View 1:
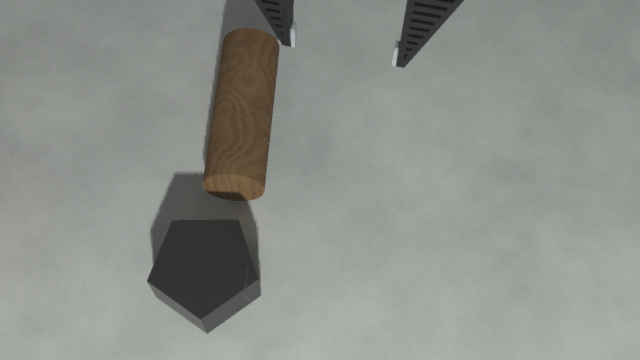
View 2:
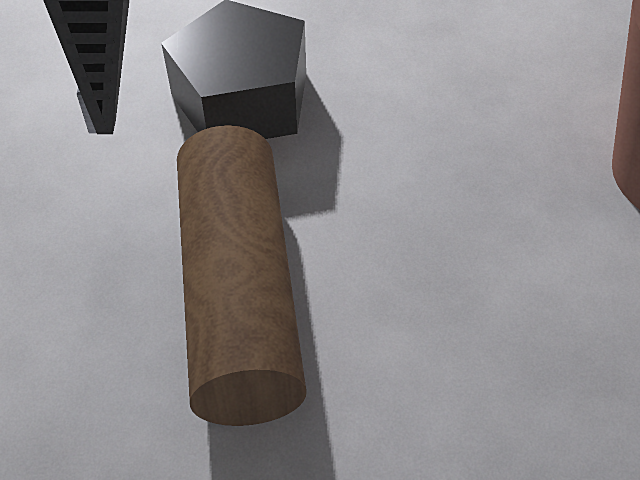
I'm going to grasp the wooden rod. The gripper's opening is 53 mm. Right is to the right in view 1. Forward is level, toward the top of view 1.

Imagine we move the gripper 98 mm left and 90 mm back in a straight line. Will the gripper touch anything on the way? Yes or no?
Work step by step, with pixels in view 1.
Path of the gripper's tip: (343, 52) to (144, 204)
Height above the table: 96 mm to 96 mm
Nothing is in the way.
Answer: No
